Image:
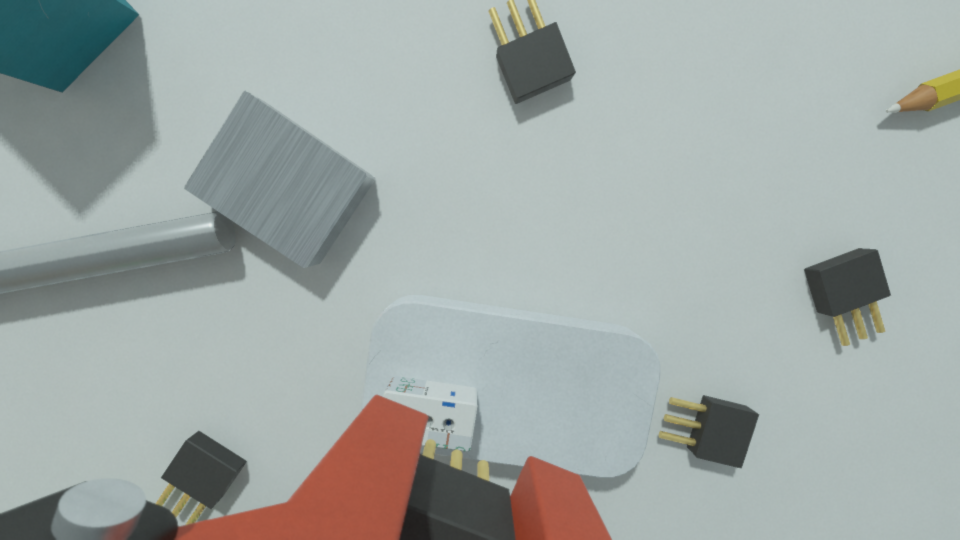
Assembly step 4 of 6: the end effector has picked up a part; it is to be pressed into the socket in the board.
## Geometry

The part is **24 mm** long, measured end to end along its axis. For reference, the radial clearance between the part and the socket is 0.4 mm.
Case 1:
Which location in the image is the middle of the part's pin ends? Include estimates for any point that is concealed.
x=456, y=454
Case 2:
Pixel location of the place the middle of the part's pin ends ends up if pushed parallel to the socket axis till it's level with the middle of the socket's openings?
x=461, y=398
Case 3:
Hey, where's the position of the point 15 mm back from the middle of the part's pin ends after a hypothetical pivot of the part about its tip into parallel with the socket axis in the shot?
x=453, y=505
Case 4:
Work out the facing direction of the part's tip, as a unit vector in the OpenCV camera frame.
[-0.01, -0.10, 0.99]
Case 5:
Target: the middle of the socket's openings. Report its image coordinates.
x=427, y=422
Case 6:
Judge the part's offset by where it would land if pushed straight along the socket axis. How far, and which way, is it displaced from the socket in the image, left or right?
7.0 mm right
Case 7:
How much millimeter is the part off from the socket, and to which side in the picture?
7.0 mm to the right
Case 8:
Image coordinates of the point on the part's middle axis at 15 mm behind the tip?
x=452, y=505
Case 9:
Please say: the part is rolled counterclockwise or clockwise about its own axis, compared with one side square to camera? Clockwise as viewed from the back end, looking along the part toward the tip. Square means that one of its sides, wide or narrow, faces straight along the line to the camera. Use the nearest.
clockwise
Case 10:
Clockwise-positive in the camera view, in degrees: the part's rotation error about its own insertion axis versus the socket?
14.0°
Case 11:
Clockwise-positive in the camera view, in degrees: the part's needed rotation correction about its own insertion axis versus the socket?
-14.0°
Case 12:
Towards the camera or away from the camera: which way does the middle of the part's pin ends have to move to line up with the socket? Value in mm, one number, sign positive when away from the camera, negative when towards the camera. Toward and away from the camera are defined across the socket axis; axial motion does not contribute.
6.9
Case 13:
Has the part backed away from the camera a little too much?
No
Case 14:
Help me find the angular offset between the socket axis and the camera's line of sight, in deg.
24.6
